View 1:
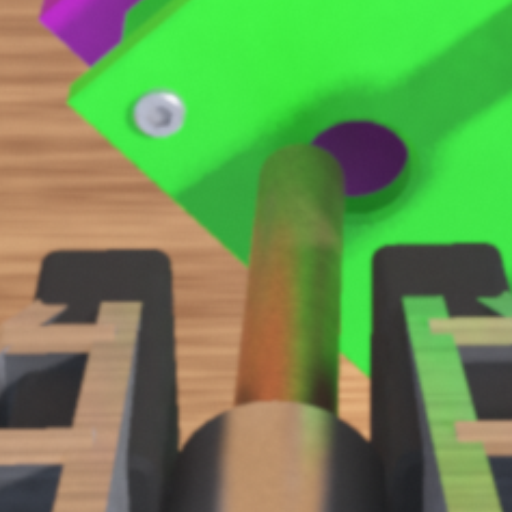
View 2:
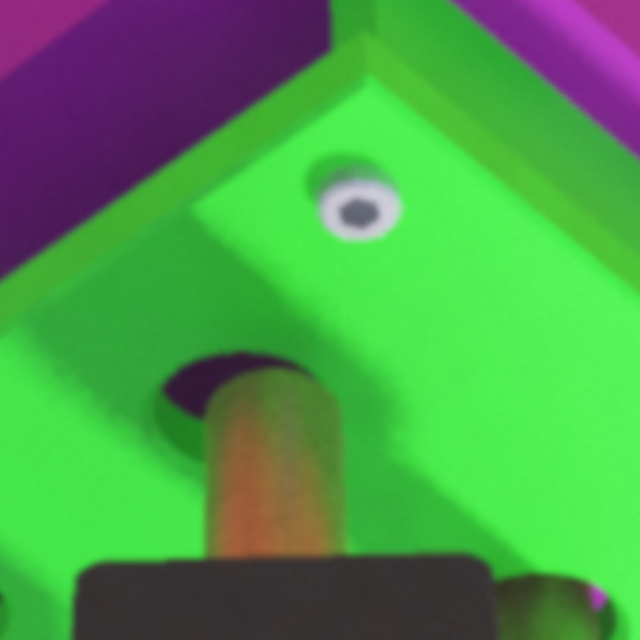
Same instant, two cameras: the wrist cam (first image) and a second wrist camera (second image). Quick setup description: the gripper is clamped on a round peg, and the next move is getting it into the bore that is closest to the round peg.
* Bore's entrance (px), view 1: (357, 171)
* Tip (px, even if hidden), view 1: (302, 174)
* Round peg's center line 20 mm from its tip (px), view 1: (291, 329)
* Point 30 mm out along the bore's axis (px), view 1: (384, 415)
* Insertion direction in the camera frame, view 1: [0.00, -0.38, 0.92]
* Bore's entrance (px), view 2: (241, 420)
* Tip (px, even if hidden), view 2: (274, 406)
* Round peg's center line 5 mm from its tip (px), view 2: (274, 482)
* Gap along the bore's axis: 3 mm
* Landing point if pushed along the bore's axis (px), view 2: (273, 358)
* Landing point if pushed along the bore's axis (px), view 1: (301, 154)

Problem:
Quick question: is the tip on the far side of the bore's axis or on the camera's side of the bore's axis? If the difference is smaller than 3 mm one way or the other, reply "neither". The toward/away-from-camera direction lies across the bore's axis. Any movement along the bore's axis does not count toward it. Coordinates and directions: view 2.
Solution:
Camera's side

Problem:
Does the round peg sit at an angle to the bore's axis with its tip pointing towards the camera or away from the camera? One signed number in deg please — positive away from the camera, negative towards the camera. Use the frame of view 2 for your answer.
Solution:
+4

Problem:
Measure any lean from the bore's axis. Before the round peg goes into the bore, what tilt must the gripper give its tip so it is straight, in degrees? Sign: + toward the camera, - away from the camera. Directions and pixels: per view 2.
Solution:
+4°
